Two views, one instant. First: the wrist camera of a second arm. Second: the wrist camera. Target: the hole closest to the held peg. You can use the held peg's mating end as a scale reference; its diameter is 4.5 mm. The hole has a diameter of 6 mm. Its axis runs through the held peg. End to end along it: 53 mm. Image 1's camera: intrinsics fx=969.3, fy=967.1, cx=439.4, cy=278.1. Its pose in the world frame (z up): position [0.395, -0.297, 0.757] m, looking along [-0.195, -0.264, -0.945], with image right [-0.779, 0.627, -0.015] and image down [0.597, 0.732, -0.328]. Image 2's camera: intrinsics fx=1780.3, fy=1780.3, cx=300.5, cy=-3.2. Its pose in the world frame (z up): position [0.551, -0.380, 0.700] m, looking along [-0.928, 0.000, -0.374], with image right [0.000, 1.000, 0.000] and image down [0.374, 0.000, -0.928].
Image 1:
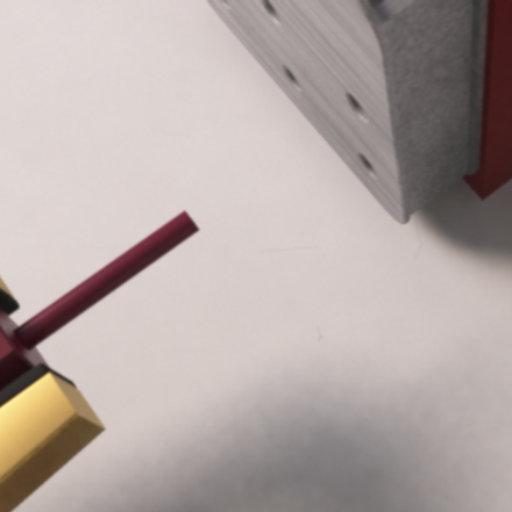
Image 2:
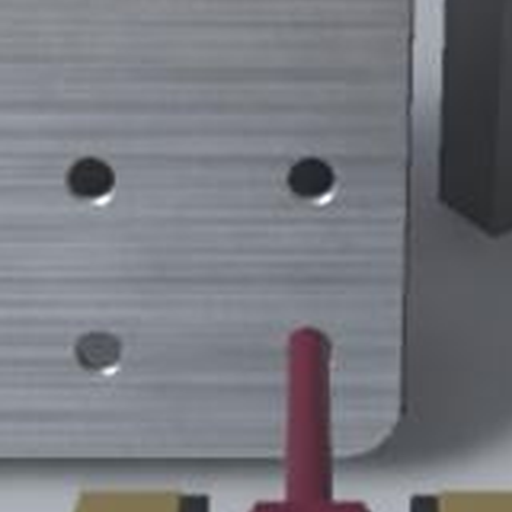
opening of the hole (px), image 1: (356, 107)
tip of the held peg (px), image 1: (192, 220)
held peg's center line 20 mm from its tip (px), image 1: (99, 285)
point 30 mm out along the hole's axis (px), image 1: (226, 199)
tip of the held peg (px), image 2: (308, 345)
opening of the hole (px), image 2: (311, 181)
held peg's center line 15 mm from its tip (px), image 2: (308, 429)
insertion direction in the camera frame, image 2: [0.00, -0.37, 0.93]
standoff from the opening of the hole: 37.1 mm
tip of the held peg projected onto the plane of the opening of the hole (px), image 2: (306, 181)
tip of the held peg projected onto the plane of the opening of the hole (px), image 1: (354, 105)
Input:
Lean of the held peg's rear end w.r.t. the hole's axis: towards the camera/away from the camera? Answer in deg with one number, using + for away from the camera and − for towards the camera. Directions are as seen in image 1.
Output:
0
